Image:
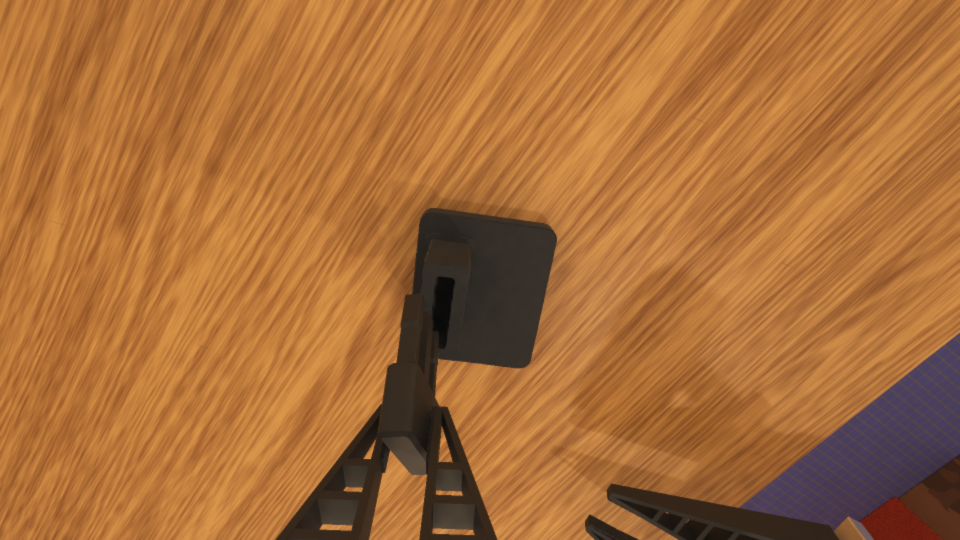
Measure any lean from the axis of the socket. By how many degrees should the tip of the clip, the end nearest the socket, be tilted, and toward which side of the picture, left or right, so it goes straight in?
6° to the right

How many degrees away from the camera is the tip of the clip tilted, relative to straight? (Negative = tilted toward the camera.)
-27°

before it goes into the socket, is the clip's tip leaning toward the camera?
yes

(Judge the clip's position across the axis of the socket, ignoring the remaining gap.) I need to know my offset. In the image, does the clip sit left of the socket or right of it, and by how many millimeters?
Left of it, 5.4 mm

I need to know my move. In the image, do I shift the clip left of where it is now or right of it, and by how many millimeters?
Right of it, 5.4 mm

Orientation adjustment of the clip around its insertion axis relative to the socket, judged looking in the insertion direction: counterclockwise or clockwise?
clockwise

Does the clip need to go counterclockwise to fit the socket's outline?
No

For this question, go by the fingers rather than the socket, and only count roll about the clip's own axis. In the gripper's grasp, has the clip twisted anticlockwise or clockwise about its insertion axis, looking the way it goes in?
Anticlockwise

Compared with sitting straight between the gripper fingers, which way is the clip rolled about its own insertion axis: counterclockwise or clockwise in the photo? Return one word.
counterclockwise

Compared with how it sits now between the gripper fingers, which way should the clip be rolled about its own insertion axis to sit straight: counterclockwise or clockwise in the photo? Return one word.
clockwise

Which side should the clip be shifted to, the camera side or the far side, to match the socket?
The far side, 0.8 mm.
